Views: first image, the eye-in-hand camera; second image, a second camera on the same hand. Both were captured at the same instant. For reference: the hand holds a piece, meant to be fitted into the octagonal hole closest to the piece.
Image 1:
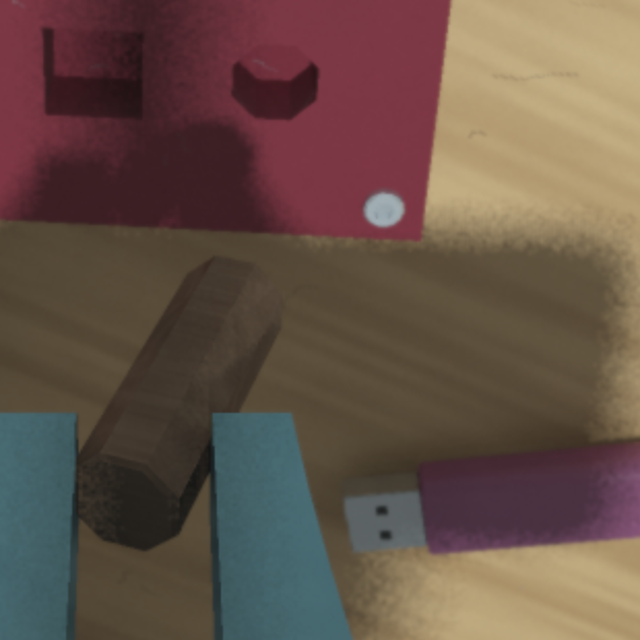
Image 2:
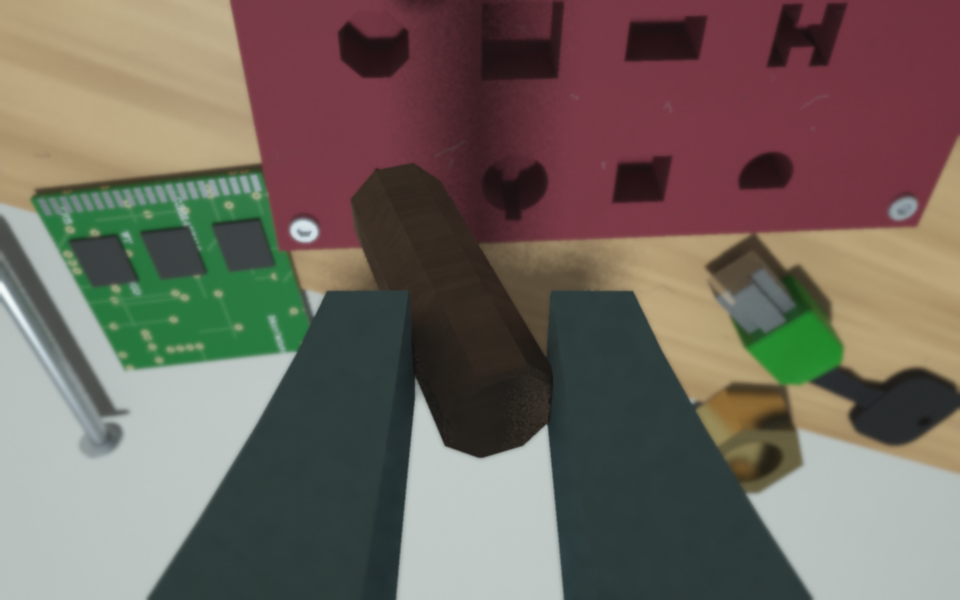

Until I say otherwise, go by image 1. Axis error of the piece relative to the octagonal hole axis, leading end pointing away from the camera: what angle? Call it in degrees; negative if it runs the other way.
+1
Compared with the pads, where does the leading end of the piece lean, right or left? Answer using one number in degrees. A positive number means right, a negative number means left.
+20
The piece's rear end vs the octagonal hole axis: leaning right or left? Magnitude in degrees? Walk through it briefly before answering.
Leading end at (235, 298)
30 mm back along its center line: (133, 483)
If it were straight, that would be at (225, 500)
The difference has a component of 92.7 px left
At about 11.24 px/mm, that's 92.7 / 11.24 = 8.2 mm
Its rear end leans asin(8.2 / 30) = 16° that way, so its leading end points right
Final answer: Left, 16 degrees
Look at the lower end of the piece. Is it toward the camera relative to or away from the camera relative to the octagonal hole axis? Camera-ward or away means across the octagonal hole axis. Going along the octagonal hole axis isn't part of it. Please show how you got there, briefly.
Image 1: leading end at (235, 298), octagonal hole at (274, 82)
Image 2: leading end at (396, 203), octagonal hole at (374, 45)
Let g be the gap along the axis, d the offset away from image 1's camera, and s the offset to the right in image 1
s ≈ -3.6 mm
In image 1 it looks 22.3 mm out along the axis: 0.49 g + 0.87 d + 0.02 s = 22.3
In image 2 it looks 16.7 mm out along the axis: 0.4 g - 0.91 d + 0.14 s = 16.7
Solving: g = 44.5 mm, d = 0.7 mm
Final answer: Away
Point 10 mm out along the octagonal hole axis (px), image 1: (274, 123)
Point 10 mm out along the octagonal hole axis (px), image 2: (372, 74)
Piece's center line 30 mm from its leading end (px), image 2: (490, 391)
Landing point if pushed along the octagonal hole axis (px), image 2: (397, 39)
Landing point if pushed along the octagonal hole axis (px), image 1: (245, 86)
